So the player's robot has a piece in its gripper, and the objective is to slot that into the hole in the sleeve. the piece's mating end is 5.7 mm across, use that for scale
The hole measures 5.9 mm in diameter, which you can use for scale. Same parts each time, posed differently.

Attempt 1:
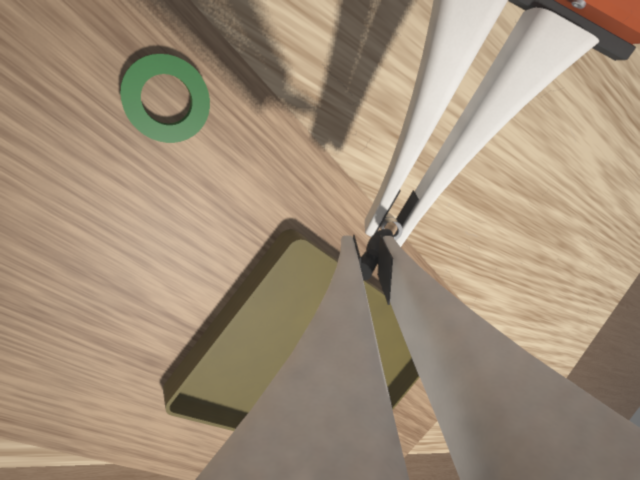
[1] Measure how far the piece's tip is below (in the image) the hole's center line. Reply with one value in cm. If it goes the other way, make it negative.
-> -0.24
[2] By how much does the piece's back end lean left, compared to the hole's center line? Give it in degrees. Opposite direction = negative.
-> 24
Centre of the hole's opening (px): (392, 231)
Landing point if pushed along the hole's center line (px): (391, 226)
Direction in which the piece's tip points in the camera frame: [0.42, -0.42, 0.81]
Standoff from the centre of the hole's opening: 0.13 cm

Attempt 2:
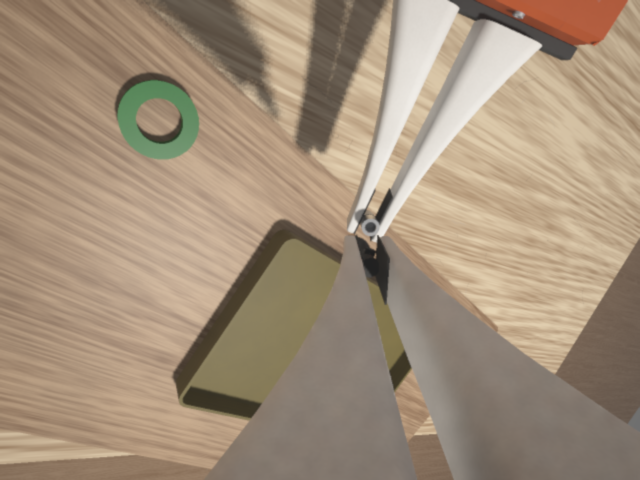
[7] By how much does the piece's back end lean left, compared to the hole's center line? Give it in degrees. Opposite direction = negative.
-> -6
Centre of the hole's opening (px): (370, 227)
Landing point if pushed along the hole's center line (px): (349, 229)
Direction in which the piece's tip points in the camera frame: [-0.07, -0.25, 0.96]
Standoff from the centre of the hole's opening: 1.76 cm
